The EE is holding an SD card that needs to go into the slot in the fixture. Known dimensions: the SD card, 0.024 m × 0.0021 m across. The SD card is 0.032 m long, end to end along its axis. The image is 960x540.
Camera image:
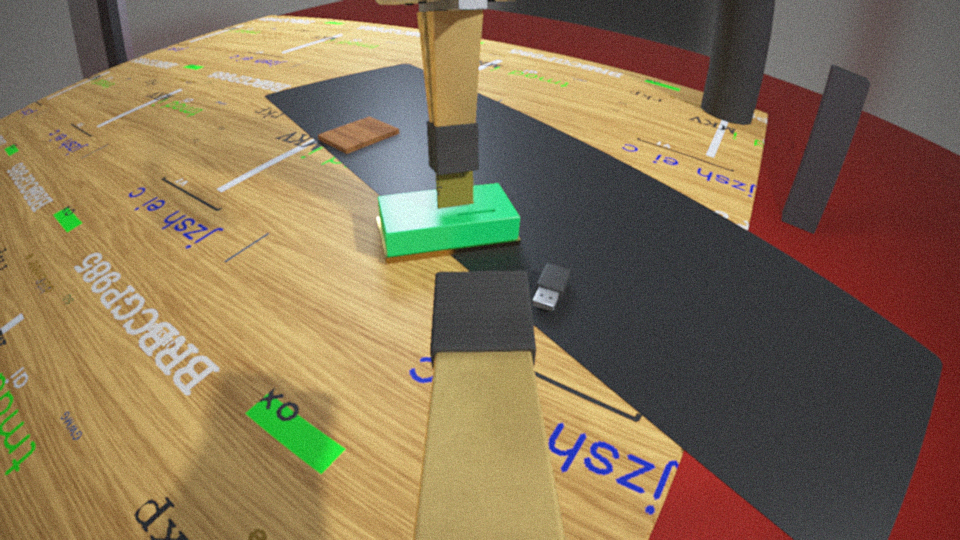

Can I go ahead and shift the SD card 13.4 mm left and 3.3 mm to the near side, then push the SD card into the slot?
No. That move goes the wrong way. Tilt the SD card's back end 3 degrees right and 10 degrees to the near side, pivoting on its leading end. Turn it 4 degrees clockwise, as seen from its back end. Shift the SD card 13.4 mm right and 3.3 mm to the near side. Then slide it straight in.

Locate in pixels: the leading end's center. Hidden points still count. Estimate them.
(455, 205)

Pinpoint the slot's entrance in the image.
(476, 212)

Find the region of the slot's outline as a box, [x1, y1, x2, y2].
[456, 209, 495, 216]

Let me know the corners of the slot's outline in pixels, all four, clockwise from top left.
(456, 213), (494, 209), (495, 211), (457, 216)

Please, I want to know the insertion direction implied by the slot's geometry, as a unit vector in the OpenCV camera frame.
[-0.05, 0.79, 0.62]

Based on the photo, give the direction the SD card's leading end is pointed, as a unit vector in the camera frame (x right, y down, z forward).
[0.01, 0.88, 0.47]

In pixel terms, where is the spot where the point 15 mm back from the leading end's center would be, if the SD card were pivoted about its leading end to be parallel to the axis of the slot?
(455, 185)

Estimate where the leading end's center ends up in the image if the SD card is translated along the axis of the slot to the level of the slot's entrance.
(455, 209)

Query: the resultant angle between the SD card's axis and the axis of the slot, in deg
10 degrees
